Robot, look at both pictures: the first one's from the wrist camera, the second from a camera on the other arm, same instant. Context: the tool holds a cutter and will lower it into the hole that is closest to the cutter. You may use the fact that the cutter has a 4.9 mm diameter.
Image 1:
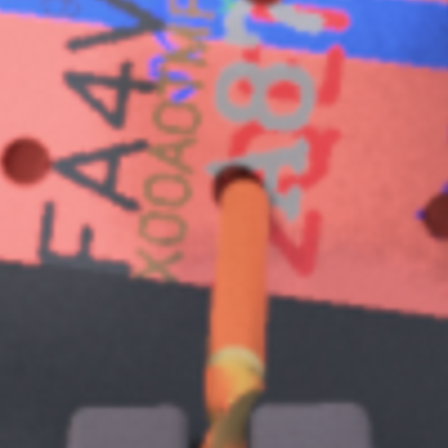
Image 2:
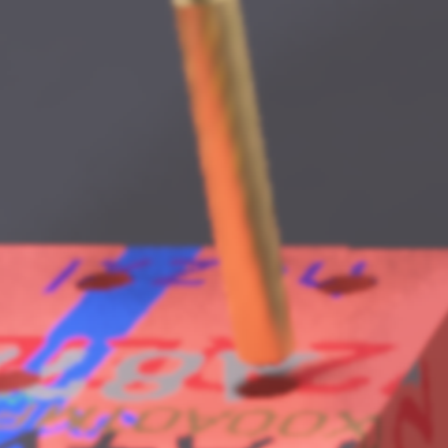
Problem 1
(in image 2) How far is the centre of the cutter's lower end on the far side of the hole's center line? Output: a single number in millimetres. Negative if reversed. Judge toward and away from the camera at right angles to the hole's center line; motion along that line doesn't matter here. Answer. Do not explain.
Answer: 0.7

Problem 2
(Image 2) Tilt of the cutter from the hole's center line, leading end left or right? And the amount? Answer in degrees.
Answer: 3 deg right

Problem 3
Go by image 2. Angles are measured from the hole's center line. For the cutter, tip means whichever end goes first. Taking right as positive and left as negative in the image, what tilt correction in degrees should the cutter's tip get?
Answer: -3°

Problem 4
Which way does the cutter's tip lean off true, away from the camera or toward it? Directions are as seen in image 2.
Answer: Away

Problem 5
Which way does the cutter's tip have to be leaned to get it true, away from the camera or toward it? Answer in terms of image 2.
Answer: Toward
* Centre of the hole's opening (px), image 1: [237, 190]
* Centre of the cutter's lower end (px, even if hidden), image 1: [245, 202]
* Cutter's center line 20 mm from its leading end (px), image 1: [238, 310]
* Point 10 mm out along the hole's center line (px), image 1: [239, 243]
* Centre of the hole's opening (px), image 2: [267, 385]
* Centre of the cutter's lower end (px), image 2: [267, 356]
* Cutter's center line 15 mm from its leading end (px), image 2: [237, 178]
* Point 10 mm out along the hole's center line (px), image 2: [254, 266]
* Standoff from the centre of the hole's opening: 2.2 mm
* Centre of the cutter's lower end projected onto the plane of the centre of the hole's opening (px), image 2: [270, 381]
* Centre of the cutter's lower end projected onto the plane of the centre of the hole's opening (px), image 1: [244, 191]

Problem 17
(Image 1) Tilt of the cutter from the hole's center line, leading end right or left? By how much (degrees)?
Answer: 3 deg right

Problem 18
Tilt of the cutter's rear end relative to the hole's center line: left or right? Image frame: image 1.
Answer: Left
